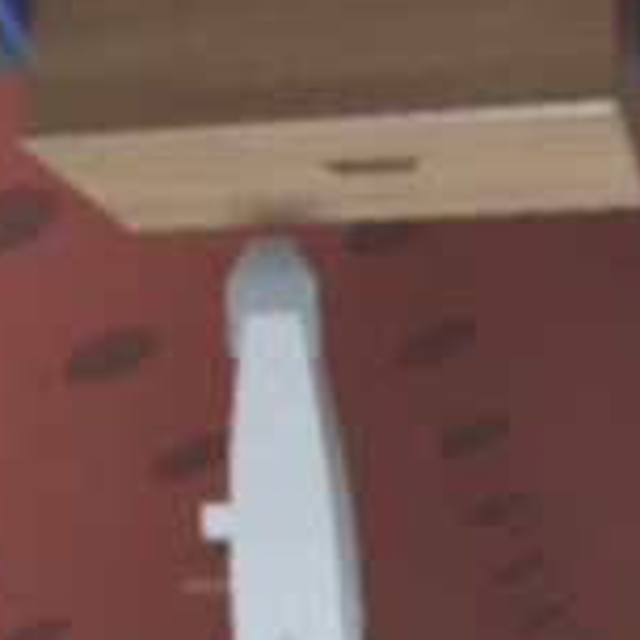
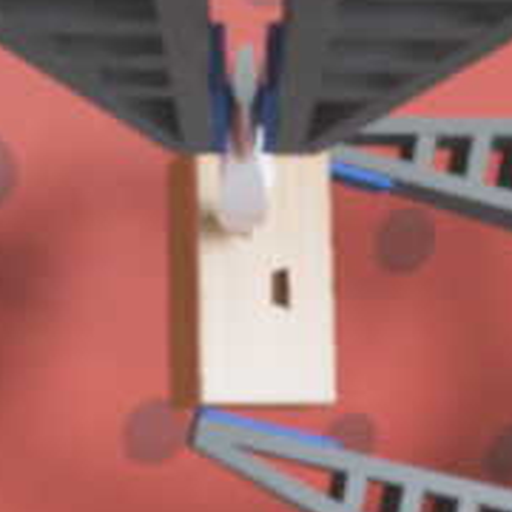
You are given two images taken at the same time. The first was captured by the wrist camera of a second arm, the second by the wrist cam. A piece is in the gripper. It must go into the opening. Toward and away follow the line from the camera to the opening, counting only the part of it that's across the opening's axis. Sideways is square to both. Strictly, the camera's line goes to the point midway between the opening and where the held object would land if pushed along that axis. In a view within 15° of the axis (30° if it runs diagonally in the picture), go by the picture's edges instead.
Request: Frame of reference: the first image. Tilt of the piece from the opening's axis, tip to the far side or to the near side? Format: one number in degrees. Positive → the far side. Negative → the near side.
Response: -19
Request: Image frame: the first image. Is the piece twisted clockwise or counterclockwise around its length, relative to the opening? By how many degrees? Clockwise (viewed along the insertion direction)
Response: Clockwise, 2°
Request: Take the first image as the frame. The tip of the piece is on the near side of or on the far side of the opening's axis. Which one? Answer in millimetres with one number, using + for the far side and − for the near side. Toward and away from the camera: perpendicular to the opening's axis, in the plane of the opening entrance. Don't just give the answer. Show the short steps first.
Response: The first image: tip at [272, 237], opening at [372, 166]
The second image: tip at [242, 224], opening at [280, 288]
Let g be the gap along the axis, d the offset away from the first image's camera, and s the offset to the right in the first image
s ≈ -6.7 mm
In the first image it looks 5.1 mm out along the axis: 0.95 g + 0.3 d + 0.01 s = 5.1
In the second image it looks -1.5 mm out along the axis: 0.4 g - 0.72 d - 0.57 s = -1.5
Solving: g = 2.6 mm, d = 8.9 mm
Answer: +8.9
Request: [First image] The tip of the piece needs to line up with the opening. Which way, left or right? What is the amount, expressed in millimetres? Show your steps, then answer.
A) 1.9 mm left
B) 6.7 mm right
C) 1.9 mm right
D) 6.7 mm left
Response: Tip at [272, 237], opening at [372, 166]
Gap along the axis ≈ 2.6 mm
Pushed straight in, it lands at [273, 202]
Its miss has a component of 97.9 px left
Scale that way ≈ 14.59 px/mm
Offset = 97.9 / 14.59 = 6.7 mm
Answer: B
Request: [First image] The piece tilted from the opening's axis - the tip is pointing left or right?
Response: Left
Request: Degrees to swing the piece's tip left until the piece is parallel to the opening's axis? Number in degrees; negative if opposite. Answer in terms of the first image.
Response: -5
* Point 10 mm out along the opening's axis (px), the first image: [369, 313]
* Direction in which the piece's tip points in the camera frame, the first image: [-0.07, -0.99, -0.09]
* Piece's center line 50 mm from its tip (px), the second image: [244, 129]
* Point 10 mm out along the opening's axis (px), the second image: [306, 277]
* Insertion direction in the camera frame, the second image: [-0.33, 0.13, 0.93]
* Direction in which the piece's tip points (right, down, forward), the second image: [0.01, 0.13, 0.99]
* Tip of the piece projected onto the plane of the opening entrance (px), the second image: [236, 227]
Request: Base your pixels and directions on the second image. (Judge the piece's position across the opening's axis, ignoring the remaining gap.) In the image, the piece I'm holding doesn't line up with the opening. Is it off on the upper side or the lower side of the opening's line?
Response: upper
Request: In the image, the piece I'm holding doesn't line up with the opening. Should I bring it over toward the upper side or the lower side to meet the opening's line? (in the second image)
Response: lower
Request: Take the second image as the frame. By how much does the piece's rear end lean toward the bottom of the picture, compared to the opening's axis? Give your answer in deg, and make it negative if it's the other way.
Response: -9
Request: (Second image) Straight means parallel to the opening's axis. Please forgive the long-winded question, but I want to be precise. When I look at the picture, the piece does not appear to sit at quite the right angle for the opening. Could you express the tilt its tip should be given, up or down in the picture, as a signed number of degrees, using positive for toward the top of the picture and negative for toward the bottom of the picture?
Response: +9°
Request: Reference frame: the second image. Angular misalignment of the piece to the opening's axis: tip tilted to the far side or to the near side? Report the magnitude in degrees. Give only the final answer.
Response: Far side, 18°
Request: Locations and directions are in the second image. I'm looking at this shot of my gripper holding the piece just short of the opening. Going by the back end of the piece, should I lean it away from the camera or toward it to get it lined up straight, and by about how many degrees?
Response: Away from the camera, 18°
